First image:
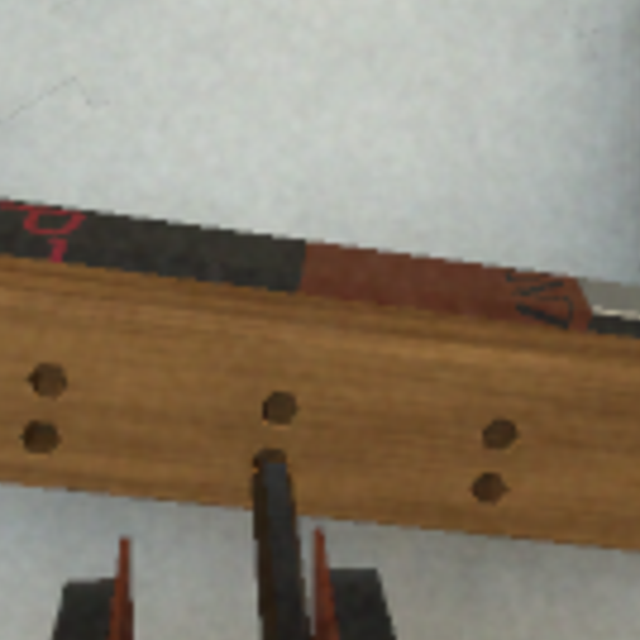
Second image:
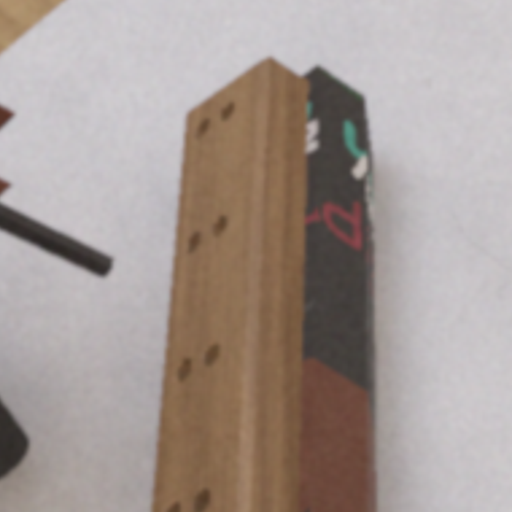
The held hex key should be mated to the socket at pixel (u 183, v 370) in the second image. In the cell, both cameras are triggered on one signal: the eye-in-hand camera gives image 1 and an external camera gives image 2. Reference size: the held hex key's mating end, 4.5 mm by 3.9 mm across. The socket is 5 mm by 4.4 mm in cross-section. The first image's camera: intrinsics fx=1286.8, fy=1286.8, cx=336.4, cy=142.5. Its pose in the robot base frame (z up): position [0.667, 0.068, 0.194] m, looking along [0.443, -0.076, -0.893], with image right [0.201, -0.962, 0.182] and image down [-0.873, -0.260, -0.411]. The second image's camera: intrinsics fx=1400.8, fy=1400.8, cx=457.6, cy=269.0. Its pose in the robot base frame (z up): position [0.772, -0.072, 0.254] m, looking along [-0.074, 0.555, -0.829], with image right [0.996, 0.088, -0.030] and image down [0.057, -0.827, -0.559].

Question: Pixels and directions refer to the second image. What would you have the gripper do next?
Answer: Move the held hex key 10.7 mm toward the bottom of the picture and 8.8 mm further from the camera. Then guide it straight in.
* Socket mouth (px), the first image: (270, 464)
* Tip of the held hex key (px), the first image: (271, 478)
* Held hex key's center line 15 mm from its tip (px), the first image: (279, 559)
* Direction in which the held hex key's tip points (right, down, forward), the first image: [-0.10, -0.26, 0.96]
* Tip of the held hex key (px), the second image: (107, 268)
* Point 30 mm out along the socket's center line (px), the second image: (46, 309)
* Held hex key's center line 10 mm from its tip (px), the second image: (57, 244)
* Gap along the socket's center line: 27.7 mm
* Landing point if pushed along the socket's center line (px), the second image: (231, 328)
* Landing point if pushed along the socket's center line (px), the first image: (262, 366)

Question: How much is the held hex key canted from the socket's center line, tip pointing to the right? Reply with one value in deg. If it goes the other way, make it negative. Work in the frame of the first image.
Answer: 0

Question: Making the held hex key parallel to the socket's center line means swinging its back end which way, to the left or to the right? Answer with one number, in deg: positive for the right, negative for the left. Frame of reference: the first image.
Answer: 0
